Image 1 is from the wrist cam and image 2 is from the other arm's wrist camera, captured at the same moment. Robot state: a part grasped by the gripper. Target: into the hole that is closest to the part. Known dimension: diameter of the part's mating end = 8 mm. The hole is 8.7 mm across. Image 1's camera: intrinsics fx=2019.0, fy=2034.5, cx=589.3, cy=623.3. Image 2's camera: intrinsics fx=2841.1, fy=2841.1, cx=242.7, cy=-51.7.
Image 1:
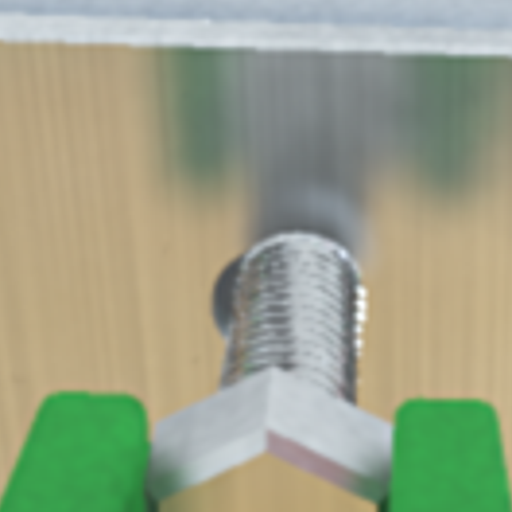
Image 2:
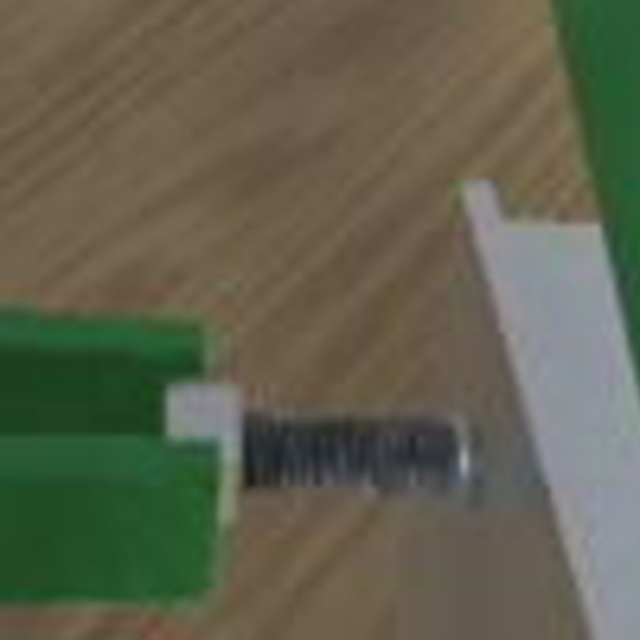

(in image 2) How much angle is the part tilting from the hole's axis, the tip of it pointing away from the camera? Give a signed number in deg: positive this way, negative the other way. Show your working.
If it were straight, the part would be seen about 78° from end-on
It's seen about 78° from end-on
Its tail end leans 78 - 78 = 0°
So: 0
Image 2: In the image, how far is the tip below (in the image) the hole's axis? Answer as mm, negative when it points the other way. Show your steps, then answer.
Tip at (457, 456), hole at (474, 470)
Gap along the axis ≈ 2.2 mm
Pushed straight in, it lands at (481, 457)
Its miss has a component of 13.1 px up in the image
Scale that way ≈ 10.89 px/mm
Offset = 13.1 / 10.89 = 1.2 mm
So: -1.2
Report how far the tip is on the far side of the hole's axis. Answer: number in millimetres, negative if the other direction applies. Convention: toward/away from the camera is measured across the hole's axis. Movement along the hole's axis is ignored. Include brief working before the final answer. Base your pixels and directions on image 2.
Image 2: tip at (457, 456), hole at (474, 470)
Image 1: tip at (300, 287), hole at (279, 308)
Let g be the gap along the axis, d the offset away from image 2's camera, and s the offset downward in image 2
s ≈ -1.2 mm
In image 2 it looks 1.6 mm out along the axis: 0.98 g + 0.21 d = 1.6
In image 1 it looks 1.1 mm across the axis (right is positive): -0.69 d + 0.72 s = 1.1
Solving: g = 2.2 mm, d = -2.8 mm
So: -2.8
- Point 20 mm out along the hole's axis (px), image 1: (257, 486)
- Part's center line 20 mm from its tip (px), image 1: (279, 468)
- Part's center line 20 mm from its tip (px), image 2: (244, 451)
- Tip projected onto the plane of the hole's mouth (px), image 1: (302, 270)
